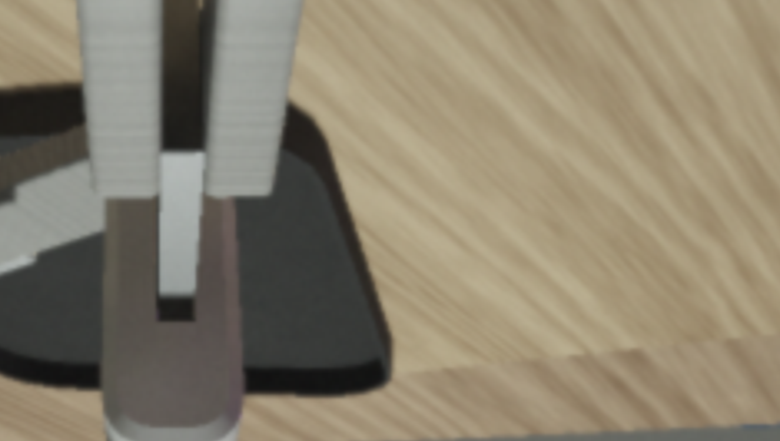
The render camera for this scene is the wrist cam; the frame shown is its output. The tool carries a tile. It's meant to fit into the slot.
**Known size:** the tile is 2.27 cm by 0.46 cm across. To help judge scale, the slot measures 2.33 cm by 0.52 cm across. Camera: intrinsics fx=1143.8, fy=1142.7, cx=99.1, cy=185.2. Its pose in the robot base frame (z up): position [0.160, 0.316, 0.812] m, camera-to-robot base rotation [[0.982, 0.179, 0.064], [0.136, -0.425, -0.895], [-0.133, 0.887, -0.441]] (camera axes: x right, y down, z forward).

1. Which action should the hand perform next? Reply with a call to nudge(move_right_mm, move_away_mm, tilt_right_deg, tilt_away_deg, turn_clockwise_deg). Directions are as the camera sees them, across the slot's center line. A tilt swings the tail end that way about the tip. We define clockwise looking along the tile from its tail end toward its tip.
nudge(0.0, 0.0, 0, 0, 0)

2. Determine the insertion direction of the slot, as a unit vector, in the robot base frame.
[0.19, -0.98, 0.08]

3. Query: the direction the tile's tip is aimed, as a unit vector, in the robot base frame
[0.19, -0.98, 0.08]

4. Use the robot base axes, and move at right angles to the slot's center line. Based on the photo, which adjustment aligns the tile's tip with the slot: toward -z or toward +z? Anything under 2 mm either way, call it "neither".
neither

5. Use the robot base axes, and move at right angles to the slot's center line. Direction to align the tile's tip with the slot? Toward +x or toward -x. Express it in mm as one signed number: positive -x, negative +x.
0.0

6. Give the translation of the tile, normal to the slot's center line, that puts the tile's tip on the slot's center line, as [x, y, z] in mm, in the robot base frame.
[0.0, 0.0, 0.0]

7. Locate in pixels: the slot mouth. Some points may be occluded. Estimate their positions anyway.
x=174, y=246

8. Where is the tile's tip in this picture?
x=175, y=224

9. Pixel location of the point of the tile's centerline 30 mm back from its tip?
x=179, y=97

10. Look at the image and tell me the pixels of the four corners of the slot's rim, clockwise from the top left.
x=155, y=177, x=191, y=177, x=195, y=320, x=156, y=320

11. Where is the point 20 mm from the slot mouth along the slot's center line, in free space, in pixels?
x=177, y=171

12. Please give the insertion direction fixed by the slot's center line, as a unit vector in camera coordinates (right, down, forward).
[0.04, 0.52, 0.85]

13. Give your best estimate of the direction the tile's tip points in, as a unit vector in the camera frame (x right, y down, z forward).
[0.04, 0.52, 0.85]

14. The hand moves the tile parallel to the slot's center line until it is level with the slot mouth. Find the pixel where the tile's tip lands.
x=174, y=246
